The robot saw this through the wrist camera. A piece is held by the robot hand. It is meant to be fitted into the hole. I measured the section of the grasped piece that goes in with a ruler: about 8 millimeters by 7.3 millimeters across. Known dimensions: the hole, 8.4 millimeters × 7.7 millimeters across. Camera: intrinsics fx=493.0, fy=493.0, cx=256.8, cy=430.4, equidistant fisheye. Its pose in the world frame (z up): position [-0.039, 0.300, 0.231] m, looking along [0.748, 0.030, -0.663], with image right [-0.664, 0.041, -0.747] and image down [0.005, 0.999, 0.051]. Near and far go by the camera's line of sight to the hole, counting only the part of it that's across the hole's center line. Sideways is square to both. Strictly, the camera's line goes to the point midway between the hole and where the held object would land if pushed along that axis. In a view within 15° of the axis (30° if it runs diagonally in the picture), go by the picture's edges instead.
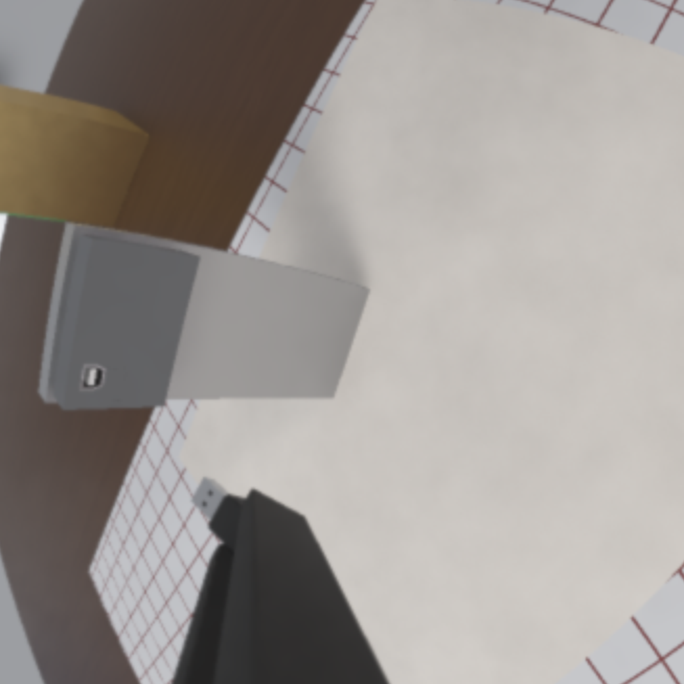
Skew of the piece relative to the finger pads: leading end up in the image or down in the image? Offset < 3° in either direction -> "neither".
neither

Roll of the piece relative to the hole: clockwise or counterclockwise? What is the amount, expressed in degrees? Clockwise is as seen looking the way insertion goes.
19.1° clockwise

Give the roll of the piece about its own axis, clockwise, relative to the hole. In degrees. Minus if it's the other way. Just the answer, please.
19.1

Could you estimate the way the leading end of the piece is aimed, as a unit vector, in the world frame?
[0.90, -0.43, -0.03]

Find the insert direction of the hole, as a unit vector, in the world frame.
[0.89, -0.46, 0.00]

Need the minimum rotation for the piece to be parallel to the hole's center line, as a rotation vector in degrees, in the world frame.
[-1, -1, -2]

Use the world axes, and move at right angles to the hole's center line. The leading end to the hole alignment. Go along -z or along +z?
+z

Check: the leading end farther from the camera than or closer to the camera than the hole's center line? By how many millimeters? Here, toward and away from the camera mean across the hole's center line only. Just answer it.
11.7 mm farther
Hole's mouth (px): (92, 377)
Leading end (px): (206, 490)
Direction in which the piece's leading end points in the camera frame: [-0.59, -0.43, 0.68]
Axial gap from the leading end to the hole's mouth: 67.7 mm
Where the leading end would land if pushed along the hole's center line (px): (112, 394)
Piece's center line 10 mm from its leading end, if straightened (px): (225, 510)
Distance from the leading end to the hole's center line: 11.7 mm
